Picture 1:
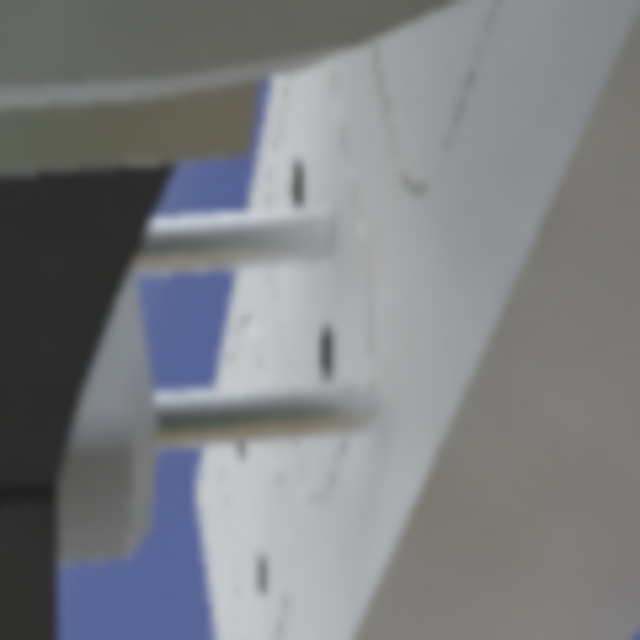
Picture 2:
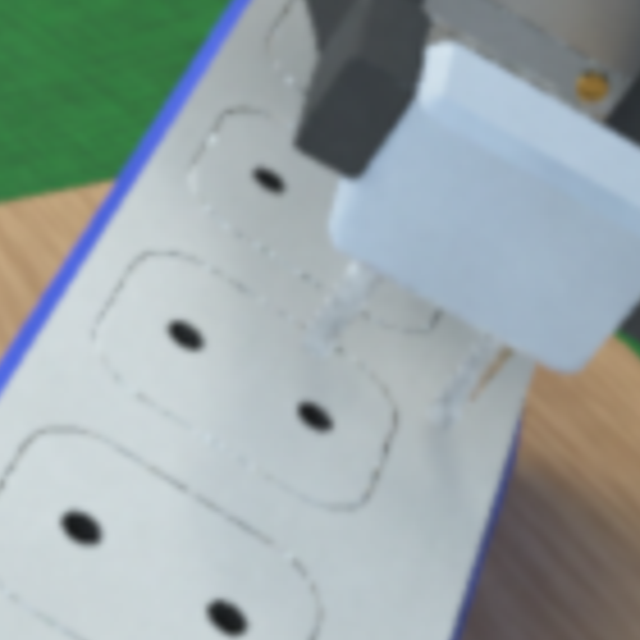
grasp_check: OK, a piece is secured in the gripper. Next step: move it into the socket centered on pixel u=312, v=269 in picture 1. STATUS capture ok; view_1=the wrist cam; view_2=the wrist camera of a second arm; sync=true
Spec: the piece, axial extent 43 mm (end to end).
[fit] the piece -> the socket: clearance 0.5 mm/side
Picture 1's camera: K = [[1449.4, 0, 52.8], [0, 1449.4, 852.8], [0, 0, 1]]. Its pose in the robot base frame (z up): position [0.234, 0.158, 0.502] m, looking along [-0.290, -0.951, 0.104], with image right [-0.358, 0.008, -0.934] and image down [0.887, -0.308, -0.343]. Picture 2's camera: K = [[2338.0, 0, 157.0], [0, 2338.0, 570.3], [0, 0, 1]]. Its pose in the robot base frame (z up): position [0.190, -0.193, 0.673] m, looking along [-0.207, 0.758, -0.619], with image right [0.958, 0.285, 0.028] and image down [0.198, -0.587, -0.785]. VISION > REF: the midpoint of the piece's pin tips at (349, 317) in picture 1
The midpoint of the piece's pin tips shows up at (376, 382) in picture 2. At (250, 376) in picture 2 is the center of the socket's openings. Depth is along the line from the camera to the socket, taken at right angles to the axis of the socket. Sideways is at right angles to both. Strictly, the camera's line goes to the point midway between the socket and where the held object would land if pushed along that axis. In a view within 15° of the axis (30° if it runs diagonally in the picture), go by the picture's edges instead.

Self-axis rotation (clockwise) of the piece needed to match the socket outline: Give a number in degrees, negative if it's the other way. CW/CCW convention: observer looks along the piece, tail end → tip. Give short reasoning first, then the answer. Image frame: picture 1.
Across its tip, its midline runs from (326, 216) to (374, 425)
Matched to the socket, that would run from (329, 204) to (371, 436)
So it's rolled about 7° anticlockwise
Answer: 7
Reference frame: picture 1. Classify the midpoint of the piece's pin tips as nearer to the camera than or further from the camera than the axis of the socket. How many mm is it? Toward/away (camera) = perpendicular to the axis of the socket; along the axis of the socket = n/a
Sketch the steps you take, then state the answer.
Picture 1: tip at (349, 317), socket at (312, 269)
Picture 2: tip at (376, 382), socket at (250, 376)
Let g be the gap along the axis, d the offset away from picture 1's camera, and s the offset downward in picture 1
s ≈ 4.2 mm
In picture 1 it looks -3.1 mm out along the axis: 0.97 g + 0.23 d = -3.1
In picture 2 it looks 8.7 mm out along the axis: 0.82 g - 0.48 d - 0.31 s = 8.7
Solving: g = 1.2 mm, d = -18.7 mm
Answer: Nearer, 18.7 mm
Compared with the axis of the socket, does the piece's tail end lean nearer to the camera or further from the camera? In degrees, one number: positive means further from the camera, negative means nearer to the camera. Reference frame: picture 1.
0
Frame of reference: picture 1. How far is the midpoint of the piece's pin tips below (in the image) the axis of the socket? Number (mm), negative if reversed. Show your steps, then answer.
Tip at (349, 317), socket at (312, 269)
Gap along the axis ≈ 1.2 mm
Pushed straight in, it lands at (363, 316)
Its miss has a component of 50.0 px toward the bottom of the picture
Scale that way ≈ 12.0 px/mm
Offset = 50.0 / 12.0 = 4.2 mm
Answer: 4.2
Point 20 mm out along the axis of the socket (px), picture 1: (101, 284)
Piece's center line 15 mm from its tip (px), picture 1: (171, 330)
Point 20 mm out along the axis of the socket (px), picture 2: (330, 263)
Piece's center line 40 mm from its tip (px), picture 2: (550, 154)
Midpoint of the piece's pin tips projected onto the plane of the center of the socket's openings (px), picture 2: (372, 388)
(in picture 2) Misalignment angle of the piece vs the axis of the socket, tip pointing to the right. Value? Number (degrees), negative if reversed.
0
